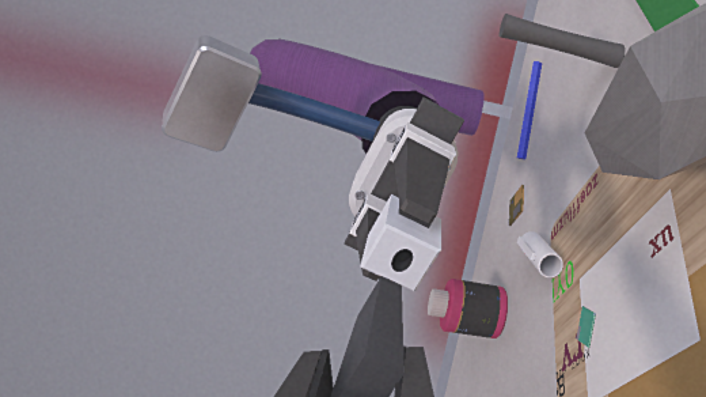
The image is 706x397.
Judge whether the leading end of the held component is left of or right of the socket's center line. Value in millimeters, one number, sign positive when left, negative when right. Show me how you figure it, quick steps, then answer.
Tip at [381, 288], socket at [402, 260]
Gap along the axis ≈ 19.6 mm
Pushed straight in, it lands at [386, 258]
Its miss has a component of 15.4 px left
Scale that way ≈ 2.78 px/mm
Offset = 15.4 / 2.78 = 5.5 mm
=> 5.5

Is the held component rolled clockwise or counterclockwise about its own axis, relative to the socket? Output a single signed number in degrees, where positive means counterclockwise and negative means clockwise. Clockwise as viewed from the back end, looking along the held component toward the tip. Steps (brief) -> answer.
Across its tip, its midline runs from [373, 284] to [389, 291]
Matched to the socket, that would run from [373, 284] to [389, 291]
So it's rolled about 0°
=> 0

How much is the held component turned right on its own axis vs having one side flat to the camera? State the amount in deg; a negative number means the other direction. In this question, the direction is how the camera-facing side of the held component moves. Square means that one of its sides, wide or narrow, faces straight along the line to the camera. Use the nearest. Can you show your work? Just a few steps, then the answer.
Across its tip, its midline runs from [373, 284] to [389, 291]
Square to the camera, that would run from [372, 286] to [390, 289]
So it's rolled about 18° right
=> 18

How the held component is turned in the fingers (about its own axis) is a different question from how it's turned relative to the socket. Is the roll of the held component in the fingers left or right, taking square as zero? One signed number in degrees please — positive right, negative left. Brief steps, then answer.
Across its tip, its midline runs from [373, 284] to [389, 291]
Square in the fingers, that would run from [372, 288] to [390, 287]
So it's rolled about 31° right
=> 31
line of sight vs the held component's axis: 33°
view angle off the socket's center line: 31°
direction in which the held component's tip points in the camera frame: [-0.06, -0.35, 0.93]
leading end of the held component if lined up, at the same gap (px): [398, 290]
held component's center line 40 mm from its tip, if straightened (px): [366, 371]
